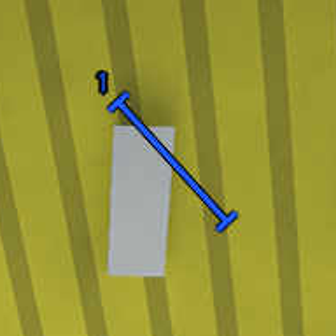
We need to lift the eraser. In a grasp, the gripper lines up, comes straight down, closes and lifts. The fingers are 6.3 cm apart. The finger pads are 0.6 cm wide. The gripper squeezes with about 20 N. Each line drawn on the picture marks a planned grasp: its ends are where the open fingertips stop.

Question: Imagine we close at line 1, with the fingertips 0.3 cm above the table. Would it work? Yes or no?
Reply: No
